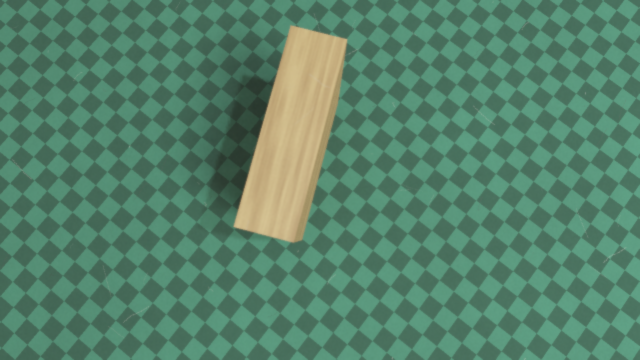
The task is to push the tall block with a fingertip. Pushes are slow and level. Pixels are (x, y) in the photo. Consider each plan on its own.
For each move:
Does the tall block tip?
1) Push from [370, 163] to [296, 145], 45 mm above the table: Yes.
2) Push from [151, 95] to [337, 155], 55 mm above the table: Yes.
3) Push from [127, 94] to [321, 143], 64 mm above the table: Yes.
